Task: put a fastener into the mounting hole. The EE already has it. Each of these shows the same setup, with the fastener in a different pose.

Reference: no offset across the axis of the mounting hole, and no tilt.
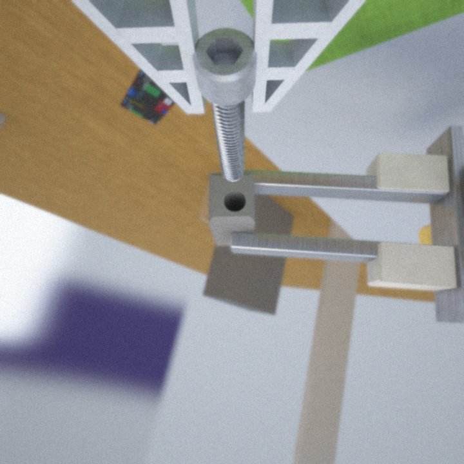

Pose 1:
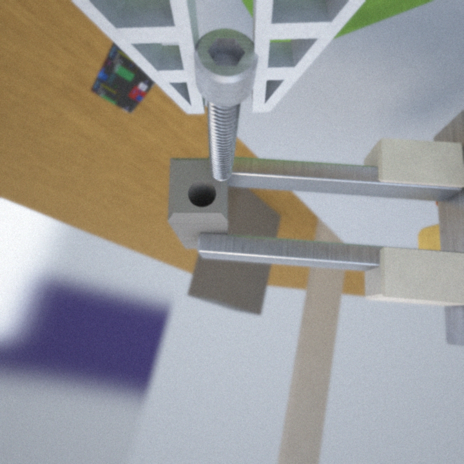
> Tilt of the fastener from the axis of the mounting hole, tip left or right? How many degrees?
left, 3°
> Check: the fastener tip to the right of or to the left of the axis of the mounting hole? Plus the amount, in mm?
right, 7 mm
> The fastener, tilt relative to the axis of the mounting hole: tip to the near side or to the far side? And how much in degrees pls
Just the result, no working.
far side, 1°
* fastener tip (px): (220, 170)
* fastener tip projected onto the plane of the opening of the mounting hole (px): (220, 171)
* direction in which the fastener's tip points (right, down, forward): [-0.06, 0.23, 0.97]

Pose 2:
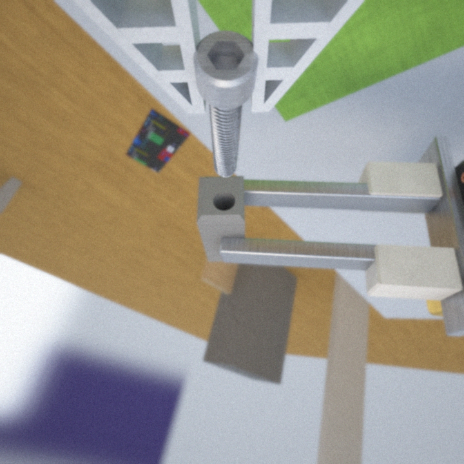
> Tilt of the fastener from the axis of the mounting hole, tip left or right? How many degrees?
left, 2°
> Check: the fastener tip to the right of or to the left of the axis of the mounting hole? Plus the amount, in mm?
right, 2 mm
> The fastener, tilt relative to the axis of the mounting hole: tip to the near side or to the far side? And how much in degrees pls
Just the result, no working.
far side, 15°
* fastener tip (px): (225, 167)
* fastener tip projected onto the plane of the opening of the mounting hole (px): (229, 207)
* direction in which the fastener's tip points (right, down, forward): [-0.03, 0.19, 0.98]
